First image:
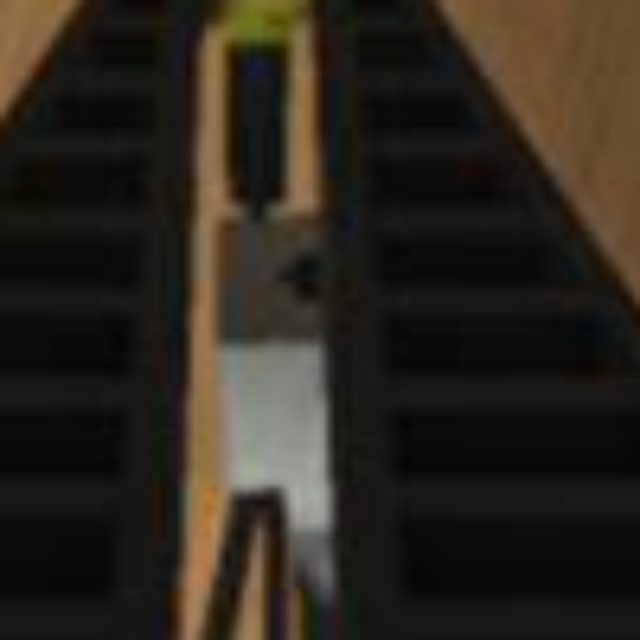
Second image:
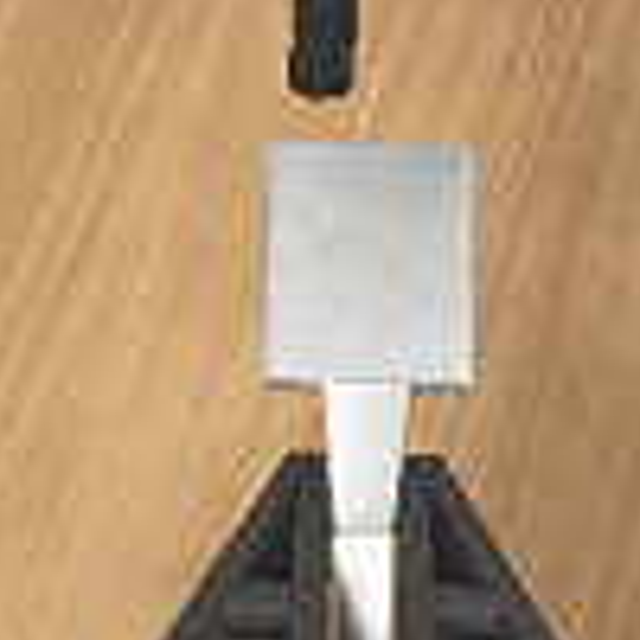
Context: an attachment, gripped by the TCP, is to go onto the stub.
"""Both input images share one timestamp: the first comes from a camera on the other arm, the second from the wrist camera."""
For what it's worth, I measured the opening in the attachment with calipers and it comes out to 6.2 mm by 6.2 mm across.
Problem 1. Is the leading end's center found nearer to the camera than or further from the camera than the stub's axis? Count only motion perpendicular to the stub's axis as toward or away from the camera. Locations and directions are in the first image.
Nearer
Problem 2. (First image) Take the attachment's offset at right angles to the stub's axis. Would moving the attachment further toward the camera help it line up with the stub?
No
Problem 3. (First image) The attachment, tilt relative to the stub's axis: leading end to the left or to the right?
Left
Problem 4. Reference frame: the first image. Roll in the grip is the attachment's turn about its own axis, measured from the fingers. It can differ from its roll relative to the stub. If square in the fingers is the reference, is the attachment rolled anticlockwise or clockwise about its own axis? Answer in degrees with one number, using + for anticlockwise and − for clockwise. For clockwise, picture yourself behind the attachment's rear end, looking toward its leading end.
0
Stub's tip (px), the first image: x=257, y=205
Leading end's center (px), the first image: x=306, y=275
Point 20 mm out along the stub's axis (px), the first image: x=257, y=355
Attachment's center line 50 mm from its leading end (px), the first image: x=317, y=607
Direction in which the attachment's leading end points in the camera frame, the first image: [-0.04, -0.82, -0.57]
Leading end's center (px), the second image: x=370, y=160
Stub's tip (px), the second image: x=320, y=98
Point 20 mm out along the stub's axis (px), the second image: x=307, y=327
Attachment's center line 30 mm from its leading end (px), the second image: x=363, y=512
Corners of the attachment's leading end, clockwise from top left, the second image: x=264, y=139, x=476, y=143, x=466, y=180, x=273, y=176
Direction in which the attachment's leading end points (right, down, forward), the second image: [0.02, -1.00, 0.05]
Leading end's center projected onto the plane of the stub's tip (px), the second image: x=373, y=93
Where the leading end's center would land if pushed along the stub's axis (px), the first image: x=307, y=230
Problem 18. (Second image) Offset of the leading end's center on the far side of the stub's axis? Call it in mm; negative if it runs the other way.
-3.3
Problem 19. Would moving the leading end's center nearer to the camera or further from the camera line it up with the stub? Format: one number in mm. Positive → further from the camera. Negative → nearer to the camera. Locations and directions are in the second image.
3.3
